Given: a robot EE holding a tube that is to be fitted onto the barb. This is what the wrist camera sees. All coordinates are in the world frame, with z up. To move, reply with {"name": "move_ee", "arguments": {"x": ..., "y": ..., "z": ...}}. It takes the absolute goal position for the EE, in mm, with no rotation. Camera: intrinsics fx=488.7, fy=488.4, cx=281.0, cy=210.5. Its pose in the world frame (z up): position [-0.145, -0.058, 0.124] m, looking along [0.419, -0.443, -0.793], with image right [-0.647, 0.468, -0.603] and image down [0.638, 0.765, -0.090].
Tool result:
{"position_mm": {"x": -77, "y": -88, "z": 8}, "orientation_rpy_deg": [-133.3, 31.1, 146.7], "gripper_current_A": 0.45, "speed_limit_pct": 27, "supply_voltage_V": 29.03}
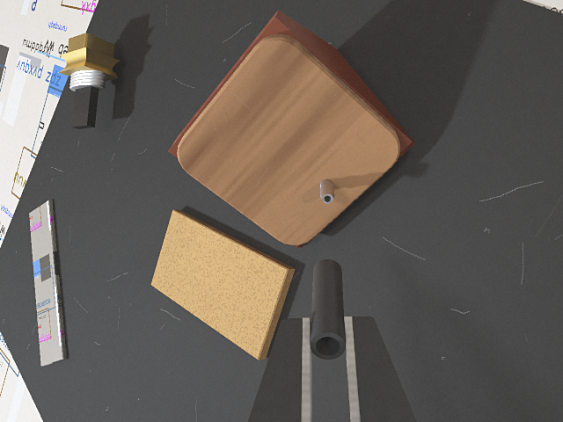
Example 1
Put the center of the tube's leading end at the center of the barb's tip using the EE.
{"name": "move_ee", "arguments": {"x": -77, "y": -123, "z": -25}}
